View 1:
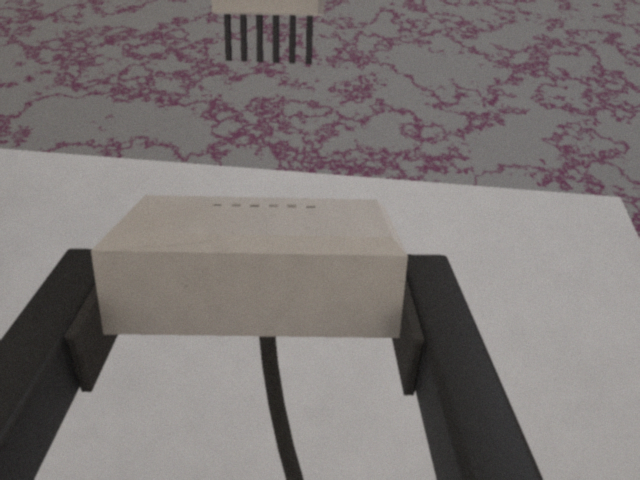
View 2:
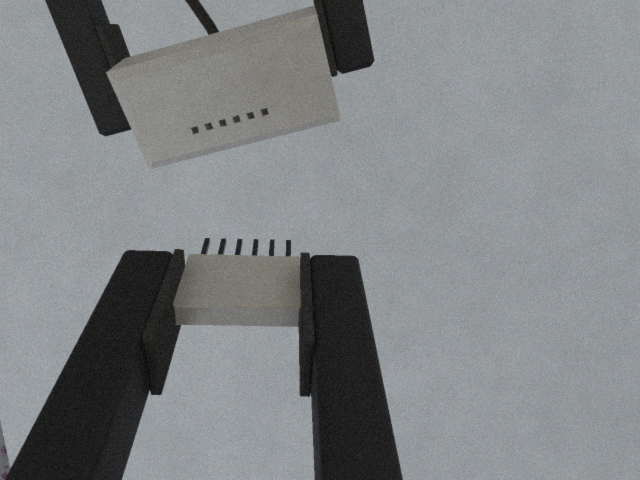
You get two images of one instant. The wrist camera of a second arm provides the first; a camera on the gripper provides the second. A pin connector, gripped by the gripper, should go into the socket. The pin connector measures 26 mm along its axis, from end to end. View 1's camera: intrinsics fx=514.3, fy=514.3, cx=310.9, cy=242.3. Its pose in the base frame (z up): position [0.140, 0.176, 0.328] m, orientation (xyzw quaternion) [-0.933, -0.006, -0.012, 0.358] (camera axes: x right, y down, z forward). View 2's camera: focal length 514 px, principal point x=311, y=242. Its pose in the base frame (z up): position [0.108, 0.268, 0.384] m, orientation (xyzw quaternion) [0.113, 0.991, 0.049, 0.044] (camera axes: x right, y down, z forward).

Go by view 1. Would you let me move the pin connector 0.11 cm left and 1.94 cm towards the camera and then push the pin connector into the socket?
No. Roll the pin connector 17° counterclockwise, as seen from its tail end. Then make that move, and slide it straight in.
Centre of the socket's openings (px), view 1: x=263, y=205
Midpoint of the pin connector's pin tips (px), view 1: x=268, y=62
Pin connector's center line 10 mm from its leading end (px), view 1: x=267, y=9
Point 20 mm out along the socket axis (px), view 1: x=262, y=95
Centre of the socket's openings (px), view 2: x=229, y=121
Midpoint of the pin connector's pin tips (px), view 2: x=248, y=241
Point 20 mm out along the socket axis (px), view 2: x=219, y=152
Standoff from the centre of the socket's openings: 2.45 cm
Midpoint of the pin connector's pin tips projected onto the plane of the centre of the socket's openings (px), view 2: x=255, y=192
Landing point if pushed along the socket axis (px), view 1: x=268, y=178
